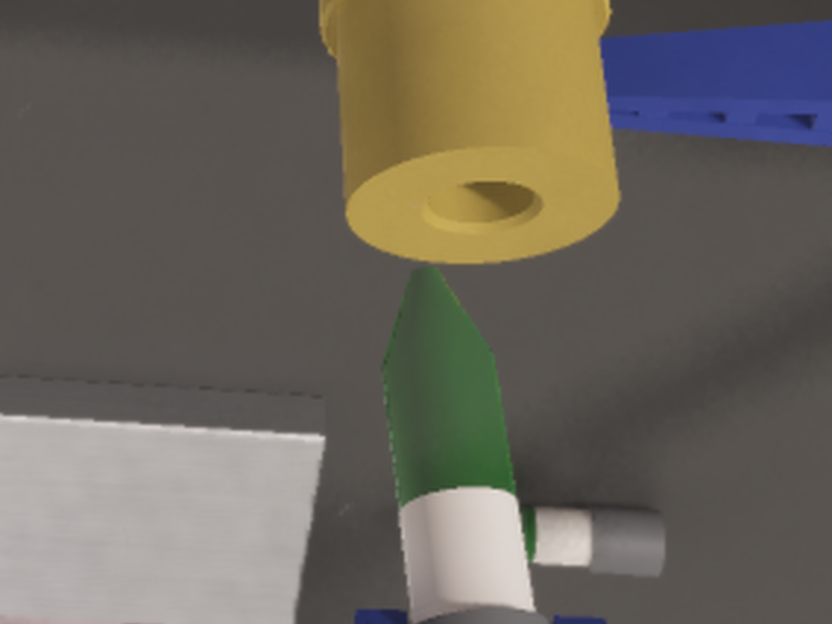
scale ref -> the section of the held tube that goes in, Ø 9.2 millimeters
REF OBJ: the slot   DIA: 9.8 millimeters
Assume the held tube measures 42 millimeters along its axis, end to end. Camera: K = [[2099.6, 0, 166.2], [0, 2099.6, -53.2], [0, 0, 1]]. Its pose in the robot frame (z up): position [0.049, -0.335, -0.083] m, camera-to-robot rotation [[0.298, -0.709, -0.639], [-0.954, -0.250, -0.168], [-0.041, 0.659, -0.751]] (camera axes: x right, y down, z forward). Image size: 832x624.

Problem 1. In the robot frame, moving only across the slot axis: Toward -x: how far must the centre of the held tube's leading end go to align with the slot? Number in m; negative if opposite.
0.0097
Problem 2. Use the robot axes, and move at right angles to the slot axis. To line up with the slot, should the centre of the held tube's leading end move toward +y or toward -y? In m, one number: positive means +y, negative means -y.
-0.0107
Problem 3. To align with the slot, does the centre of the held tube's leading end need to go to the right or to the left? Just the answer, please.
right
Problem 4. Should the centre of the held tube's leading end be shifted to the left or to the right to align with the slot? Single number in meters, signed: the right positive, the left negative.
0.0055
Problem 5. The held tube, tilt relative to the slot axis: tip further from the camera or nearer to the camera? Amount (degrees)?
2 deg further
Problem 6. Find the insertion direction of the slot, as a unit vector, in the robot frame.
[0.26, 0.13, -0.96]
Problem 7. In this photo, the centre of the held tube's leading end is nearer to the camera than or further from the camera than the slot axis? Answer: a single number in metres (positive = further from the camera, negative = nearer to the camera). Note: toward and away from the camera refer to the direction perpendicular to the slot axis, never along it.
-0.0140
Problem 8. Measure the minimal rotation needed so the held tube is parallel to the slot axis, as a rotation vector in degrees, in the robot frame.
[-2, -3, -1]
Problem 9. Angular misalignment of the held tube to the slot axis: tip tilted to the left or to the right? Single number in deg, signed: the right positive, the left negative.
-3
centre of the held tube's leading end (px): [424, 272]
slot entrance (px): [481, 208]
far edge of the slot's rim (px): [483, 230]
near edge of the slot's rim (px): [480, 185]
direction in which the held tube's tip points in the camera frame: [-0.06, -0.82, 0.57]
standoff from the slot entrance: 0.0120 m
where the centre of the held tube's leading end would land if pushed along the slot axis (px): [414, 144]
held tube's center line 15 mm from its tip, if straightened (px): [437, 445]
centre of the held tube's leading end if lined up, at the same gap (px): [493, 330]
